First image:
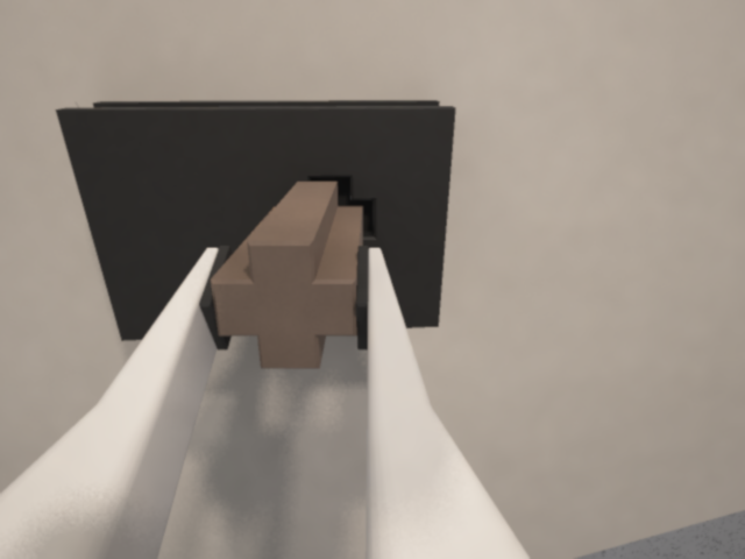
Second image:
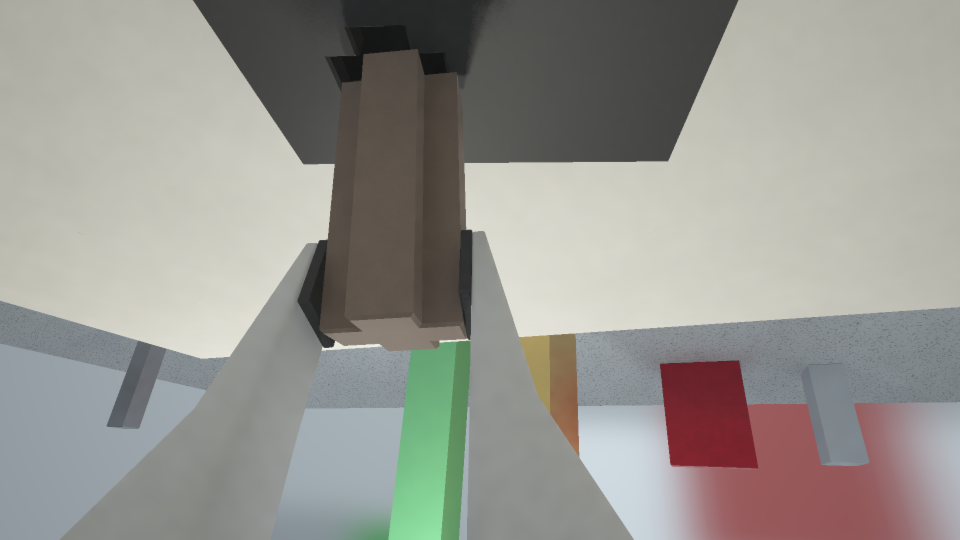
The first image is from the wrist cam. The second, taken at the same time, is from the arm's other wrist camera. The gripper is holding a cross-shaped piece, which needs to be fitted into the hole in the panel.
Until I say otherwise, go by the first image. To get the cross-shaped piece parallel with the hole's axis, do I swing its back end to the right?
Yes
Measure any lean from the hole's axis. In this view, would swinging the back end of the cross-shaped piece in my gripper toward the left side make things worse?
Yes
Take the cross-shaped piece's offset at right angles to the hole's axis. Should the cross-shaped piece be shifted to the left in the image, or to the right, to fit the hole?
It should be shifted to the right.
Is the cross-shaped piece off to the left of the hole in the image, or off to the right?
It's off to the left.
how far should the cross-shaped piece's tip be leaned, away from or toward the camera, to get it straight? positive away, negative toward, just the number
-3°
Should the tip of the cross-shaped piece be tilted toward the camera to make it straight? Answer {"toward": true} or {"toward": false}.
{"toward": true}
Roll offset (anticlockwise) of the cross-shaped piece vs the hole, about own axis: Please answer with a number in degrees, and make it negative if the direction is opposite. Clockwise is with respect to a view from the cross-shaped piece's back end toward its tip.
0
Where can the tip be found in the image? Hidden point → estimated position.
[319, 224]
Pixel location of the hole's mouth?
[331, 220]
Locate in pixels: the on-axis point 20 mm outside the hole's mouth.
[332, 241]
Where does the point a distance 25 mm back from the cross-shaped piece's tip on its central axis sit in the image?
[309, 248]
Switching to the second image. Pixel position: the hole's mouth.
[392, 78]
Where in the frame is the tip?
[404, 93]
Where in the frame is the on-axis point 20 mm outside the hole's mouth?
[381, 137]
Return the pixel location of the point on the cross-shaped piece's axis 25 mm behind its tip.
[402, 175]
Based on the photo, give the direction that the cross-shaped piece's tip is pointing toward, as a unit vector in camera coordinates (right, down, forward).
[-0.04, -0.93, 0.37]
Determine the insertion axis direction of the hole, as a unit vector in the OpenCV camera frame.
[0.06, -0.91, 0.42]
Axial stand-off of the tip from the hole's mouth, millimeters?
5.2 mm
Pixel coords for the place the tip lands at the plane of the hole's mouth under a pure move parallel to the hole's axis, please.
[407, 78]
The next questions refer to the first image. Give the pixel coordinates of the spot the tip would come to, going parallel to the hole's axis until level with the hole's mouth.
[319, 219]
